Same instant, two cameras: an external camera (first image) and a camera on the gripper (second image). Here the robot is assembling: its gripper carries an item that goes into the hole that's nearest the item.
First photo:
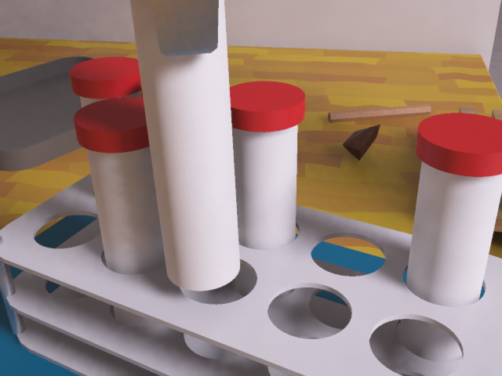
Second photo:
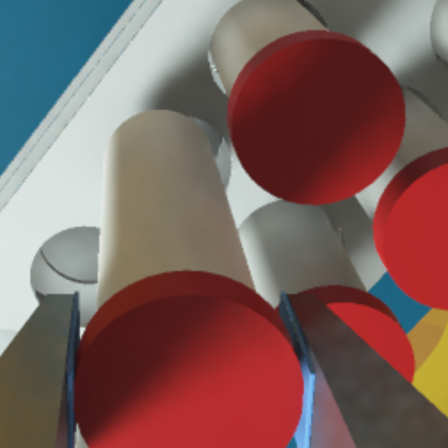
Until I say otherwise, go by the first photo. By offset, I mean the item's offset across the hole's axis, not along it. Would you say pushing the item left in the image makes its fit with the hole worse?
Yes

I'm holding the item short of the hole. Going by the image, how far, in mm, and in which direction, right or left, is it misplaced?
4.3 mm, left

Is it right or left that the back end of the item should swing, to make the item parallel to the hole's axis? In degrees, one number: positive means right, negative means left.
1

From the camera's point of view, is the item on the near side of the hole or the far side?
The near side.

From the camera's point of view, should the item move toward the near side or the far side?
Toward the far side.
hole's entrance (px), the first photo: [217, 278]
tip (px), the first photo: [203, 269]
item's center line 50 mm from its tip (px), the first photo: [189, 124]
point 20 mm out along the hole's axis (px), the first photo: [214, 227]
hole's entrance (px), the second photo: [174, 170]
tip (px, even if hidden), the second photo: [158, 161]
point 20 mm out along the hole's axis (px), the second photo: [179, 203]
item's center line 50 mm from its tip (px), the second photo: [170, 254]
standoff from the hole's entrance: 7.0 mm
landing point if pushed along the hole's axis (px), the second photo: [157, 151]
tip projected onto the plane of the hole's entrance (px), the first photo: [205, 287]

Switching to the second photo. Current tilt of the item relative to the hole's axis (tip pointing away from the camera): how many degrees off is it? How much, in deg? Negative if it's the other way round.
1
